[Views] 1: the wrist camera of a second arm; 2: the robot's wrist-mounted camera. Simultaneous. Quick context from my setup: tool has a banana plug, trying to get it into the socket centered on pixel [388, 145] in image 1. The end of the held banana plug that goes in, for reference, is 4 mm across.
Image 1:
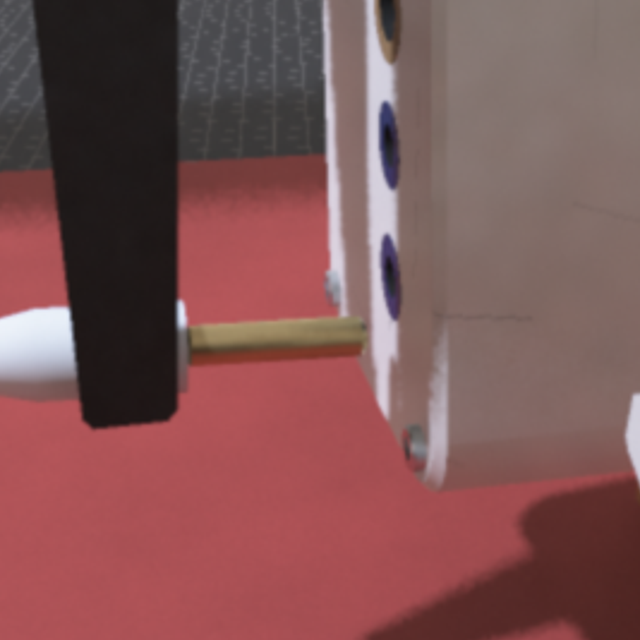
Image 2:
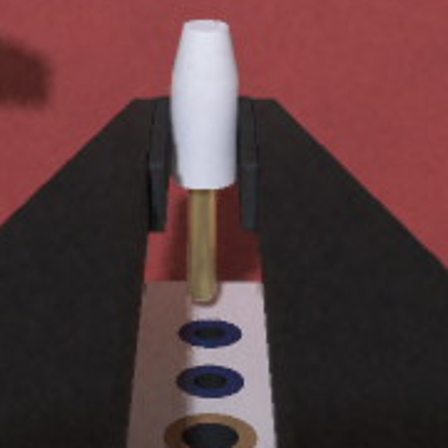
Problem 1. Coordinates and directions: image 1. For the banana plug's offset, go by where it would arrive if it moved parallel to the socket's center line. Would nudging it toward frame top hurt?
No

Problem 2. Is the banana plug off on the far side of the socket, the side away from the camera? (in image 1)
Yes

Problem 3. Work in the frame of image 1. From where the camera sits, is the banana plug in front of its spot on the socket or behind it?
behind

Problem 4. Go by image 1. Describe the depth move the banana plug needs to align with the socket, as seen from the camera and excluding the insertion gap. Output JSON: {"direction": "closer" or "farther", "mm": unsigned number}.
{"direction": "closer", "mm": 5.7}

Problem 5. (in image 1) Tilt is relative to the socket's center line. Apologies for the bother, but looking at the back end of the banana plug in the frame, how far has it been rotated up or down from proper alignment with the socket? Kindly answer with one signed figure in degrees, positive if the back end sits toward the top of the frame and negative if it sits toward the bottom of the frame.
+2.0°

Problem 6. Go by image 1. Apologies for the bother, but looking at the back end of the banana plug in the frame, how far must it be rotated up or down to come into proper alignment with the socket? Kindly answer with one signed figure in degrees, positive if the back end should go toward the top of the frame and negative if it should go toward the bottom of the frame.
-2.0°

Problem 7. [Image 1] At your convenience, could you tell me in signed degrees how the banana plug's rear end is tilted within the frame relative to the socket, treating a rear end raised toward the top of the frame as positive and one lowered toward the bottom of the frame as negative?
+2.0°
